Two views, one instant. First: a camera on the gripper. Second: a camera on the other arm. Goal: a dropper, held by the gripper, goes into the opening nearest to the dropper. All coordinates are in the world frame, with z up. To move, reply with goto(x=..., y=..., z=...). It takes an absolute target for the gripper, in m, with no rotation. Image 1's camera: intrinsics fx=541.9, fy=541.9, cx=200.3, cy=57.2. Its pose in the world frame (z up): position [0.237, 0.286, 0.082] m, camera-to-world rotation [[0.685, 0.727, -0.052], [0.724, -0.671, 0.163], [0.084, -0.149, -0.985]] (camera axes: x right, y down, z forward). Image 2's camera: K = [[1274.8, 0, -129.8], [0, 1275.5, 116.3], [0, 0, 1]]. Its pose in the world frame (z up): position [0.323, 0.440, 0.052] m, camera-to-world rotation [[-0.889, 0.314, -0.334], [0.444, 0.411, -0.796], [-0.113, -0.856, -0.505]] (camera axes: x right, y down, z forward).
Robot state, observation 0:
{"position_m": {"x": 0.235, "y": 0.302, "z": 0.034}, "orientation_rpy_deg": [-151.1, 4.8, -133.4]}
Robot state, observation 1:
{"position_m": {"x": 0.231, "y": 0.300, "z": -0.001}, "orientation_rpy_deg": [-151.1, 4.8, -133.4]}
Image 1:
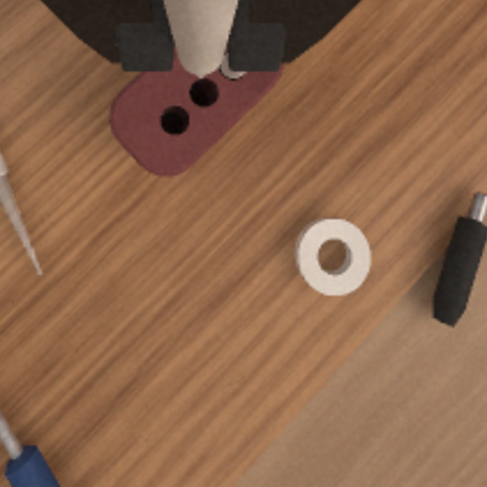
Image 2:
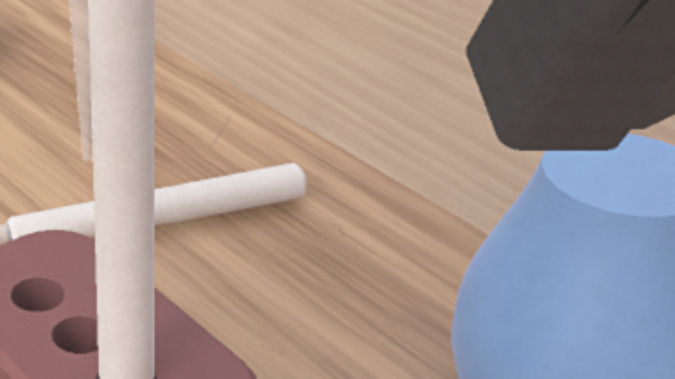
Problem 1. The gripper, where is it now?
{"x": 0.231, "y": 0.300, "z": -0.001}
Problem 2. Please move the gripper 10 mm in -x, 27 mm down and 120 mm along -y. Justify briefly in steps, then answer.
Now at {"x": 0.231, "y": 0.300, "z": -0.001}
Move by {"x": -0.010, "y": -0.120, "z": -0.027}
x: 0.231 - 0.010 = 0.221
y: 0.300 - 0.120 = 0.180
z: -0.001 - 0.027 = -0.028
So: goto(x=0.221, y=0.180, z=-0.028)
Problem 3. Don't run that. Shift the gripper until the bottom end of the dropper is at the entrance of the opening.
goto(x=0.235, y=0.302, z=-0.032)
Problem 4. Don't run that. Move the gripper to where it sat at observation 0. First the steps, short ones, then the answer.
Now at {"x": 0.231, "y": 0.300, "z": -0.001}
Move by {"x": 0.004, "y": 0.002, "z": 0.035}
x: 0.231 + 0.004 = 0.235
y: 0.300 + 0.002 = 0.302
z: -0.001 + 0.035 = 0.034
So: goto(x=0.235, y=0.302, z=0.034)
